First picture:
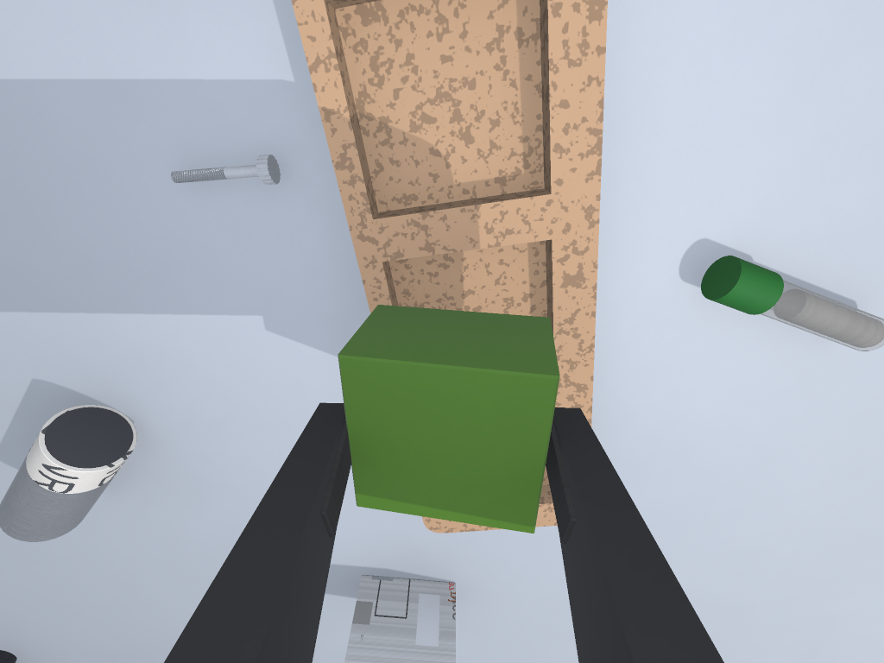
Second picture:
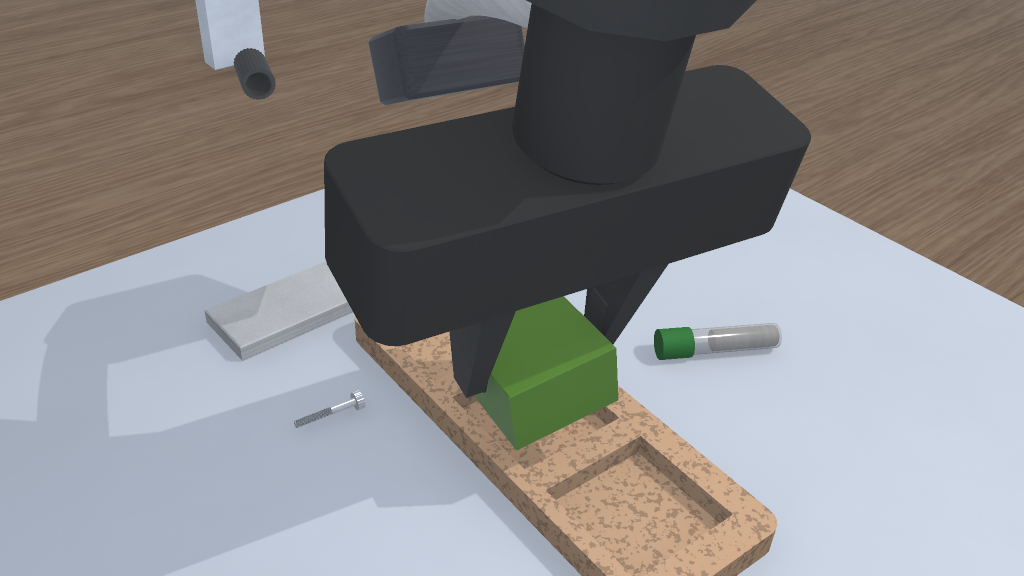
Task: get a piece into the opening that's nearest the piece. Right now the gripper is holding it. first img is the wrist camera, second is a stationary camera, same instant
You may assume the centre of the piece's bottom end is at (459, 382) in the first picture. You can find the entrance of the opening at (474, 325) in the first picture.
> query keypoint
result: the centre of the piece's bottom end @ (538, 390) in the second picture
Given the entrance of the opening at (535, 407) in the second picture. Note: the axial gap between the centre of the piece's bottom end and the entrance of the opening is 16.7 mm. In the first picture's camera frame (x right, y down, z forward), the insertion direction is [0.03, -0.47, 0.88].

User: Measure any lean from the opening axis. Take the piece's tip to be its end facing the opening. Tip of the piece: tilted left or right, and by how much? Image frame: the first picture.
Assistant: Right by 8°
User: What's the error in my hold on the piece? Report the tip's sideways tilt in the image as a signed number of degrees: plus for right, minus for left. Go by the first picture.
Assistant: 8°
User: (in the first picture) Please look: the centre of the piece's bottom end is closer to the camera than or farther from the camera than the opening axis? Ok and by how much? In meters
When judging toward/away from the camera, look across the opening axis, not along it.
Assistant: Farther, 0.007 m
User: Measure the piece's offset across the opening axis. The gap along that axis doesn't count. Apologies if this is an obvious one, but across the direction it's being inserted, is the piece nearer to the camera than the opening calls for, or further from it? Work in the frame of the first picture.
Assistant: further
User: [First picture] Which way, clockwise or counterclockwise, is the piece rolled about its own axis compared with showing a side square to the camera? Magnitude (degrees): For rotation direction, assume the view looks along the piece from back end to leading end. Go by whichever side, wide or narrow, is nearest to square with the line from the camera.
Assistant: Counterclockwise, 10°
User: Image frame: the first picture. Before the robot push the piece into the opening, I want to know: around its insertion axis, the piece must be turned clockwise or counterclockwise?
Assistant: Counterclockwise
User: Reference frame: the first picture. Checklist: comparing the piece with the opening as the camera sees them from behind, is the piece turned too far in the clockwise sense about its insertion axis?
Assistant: Yes
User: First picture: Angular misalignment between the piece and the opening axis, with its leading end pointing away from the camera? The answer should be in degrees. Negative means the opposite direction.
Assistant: 3
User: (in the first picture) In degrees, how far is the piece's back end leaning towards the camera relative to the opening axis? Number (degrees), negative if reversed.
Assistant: 3
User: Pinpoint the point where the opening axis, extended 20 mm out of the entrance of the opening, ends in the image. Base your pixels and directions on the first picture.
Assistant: (478, 364)
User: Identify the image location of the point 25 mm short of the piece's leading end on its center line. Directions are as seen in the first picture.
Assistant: (443, 450)
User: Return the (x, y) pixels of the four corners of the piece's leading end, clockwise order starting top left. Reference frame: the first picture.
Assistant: (380, 305), (547, 318), (529, 450), (388, 433)
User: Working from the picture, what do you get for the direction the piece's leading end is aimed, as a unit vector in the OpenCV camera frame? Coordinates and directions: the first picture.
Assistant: [0.17, -0.43, 0.89]
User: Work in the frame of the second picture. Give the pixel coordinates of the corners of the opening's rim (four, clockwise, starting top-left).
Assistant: (451, 397), (543, 353), (619, 417), (525, 469)
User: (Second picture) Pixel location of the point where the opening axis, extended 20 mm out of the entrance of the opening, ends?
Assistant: (538, 366)
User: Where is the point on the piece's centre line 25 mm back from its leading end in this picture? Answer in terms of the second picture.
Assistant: (532, 338)
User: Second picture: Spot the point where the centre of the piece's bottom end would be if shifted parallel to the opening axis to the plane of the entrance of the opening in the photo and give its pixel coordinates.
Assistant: (535, 424)
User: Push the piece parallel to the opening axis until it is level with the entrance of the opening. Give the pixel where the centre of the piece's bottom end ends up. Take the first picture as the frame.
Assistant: (458, 348)
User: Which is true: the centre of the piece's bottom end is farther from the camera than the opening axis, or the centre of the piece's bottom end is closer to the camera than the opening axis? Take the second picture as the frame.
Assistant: Closer
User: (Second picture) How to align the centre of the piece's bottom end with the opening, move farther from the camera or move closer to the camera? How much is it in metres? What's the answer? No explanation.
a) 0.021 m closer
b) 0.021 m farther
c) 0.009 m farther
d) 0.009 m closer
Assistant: c
